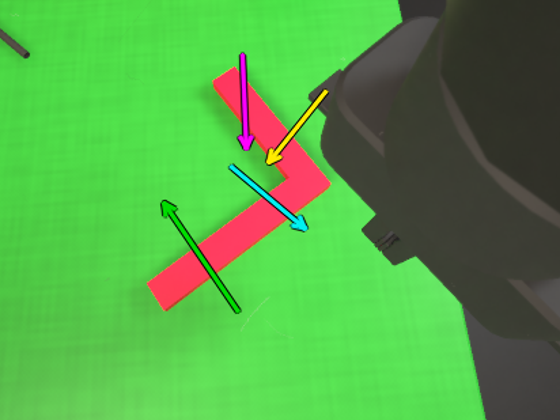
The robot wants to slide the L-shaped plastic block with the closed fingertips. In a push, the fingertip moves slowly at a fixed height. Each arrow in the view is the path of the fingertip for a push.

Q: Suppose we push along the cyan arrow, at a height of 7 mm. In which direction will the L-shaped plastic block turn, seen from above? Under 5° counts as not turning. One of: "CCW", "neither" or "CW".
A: neither
